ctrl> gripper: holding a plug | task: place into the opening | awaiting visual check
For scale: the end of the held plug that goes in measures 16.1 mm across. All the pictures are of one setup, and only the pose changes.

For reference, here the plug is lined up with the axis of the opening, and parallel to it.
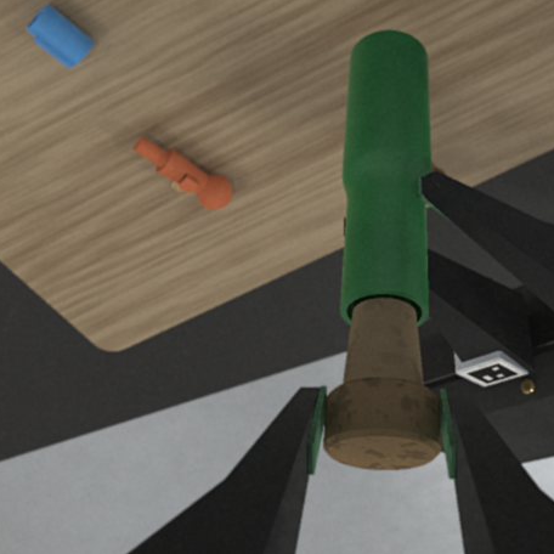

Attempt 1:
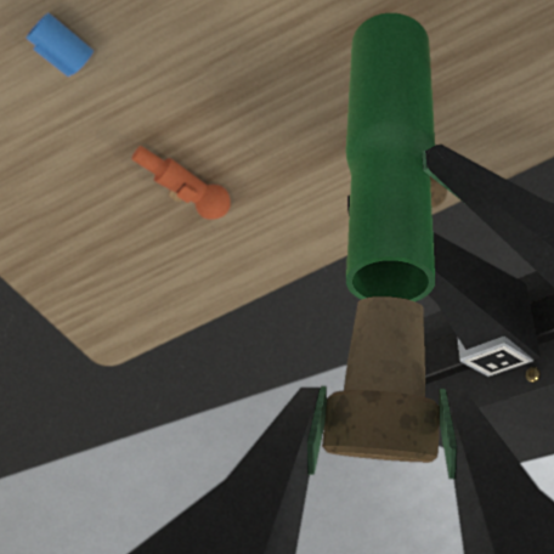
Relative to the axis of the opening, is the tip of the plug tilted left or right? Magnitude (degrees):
right, 4.0°

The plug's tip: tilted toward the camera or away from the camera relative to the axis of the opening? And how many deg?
toward, 16.7°

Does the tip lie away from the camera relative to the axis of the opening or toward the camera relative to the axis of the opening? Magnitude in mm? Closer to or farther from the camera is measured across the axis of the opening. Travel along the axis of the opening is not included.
away, 0.1 mm

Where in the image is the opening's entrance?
x=390, y=282

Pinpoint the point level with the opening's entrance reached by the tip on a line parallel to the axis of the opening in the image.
x=390, y=282

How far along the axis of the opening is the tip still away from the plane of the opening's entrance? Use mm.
5.8 mm

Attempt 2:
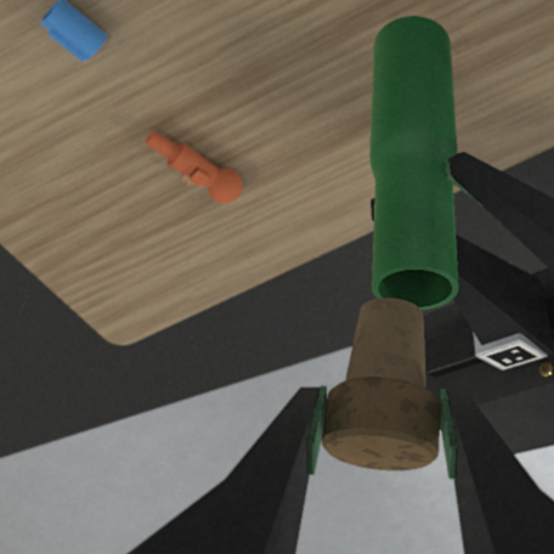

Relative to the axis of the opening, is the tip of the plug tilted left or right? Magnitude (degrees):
right, 4.0°

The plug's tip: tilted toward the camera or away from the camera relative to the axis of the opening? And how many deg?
toward, 0.2°

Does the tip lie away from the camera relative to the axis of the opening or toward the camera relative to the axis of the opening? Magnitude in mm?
toward, 0.3 mm

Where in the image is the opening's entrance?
x=415, y=289

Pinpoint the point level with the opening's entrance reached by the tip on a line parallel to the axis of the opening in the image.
x=392, y=288

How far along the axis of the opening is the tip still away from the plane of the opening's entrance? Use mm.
6.3 mm

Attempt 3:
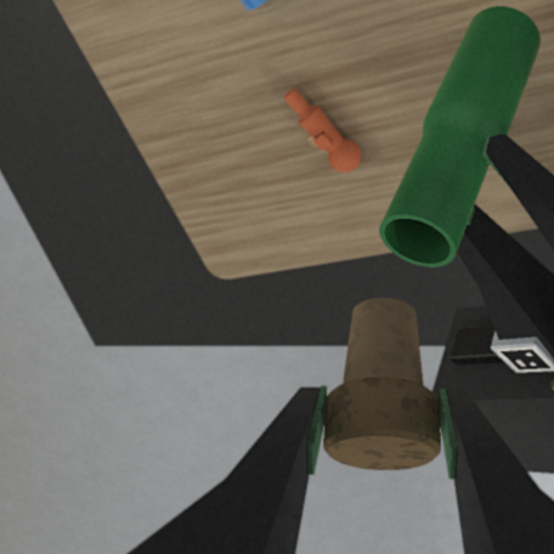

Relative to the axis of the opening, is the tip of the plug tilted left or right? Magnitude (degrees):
left, 19.4°

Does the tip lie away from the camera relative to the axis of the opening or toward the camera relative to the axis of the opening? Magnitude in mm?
toward, 2.2 mm

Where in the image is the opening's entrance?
x=416, y=241

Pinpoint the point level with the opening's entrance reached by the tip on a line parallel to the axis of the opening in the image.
x=417, y=236

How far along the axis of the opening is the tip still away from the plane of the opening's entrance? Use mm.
22.2 mm

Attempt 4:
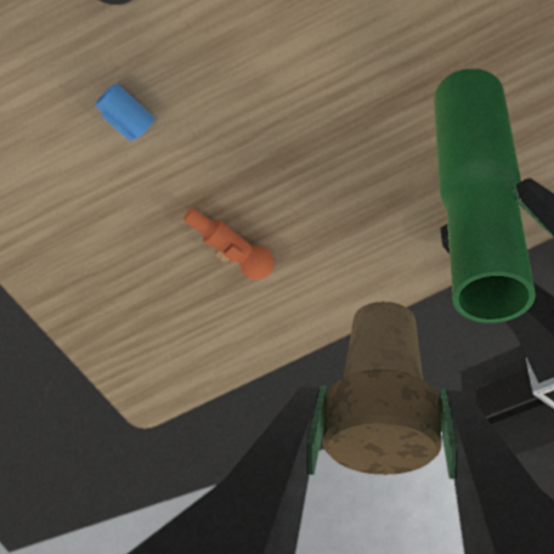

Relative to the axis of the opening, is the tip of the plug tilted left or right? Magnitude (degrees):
0.0°

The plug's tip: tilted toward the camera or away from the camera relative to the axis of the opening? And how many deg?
0.0°

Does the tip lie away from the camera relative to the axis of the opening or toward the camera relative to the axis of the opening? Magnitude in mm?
toward, 7.9 mm

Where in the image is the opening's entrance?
x=493, y=298

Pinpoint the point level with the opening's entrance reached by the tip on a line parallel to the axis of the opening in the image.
x=385, y=281

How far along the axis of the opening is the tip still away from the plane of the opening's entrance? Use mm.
11.4 mm

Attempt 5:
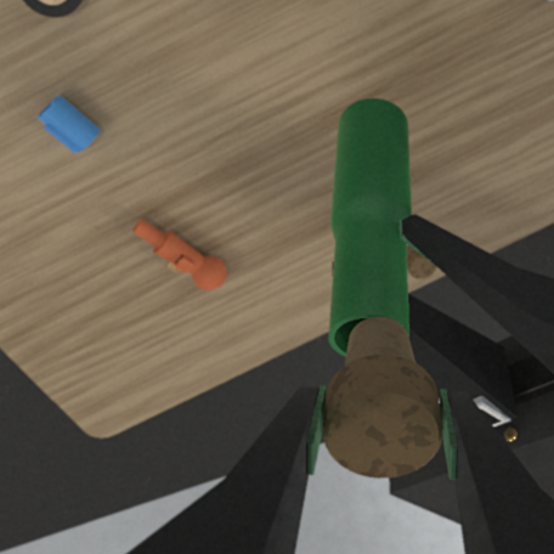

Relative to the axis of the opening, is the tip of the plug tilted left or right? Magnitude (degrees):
left, 1.7°

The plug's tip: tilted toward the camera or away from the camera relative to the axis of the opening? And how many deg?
away, 20.3°

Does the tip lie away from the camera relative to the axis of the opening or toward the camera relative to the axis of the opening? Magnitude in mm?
toward, 5.2 mm

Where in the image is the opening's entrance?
x=368, y=338

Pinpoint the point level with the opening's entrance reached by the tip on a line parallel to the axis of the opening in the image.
x=379, y=325

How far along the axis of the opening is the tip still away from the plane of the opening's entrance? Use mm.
4.5 mm
